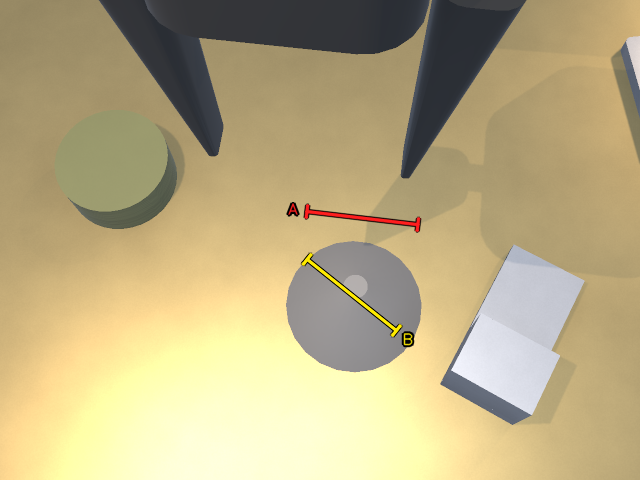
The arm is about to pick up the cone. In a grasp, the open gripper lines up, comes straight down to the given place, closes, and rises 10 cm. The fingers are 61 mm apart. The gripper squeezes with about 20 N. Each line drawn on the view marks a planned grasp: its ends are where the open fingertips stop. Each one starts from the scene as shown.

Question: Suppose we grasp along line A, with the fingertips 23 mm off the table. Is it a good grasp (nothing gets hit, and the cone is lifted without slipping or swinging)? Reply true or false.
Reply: false

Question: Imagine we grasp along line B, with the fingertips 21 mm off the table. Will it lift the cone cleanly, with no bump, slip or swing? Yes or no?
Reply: No
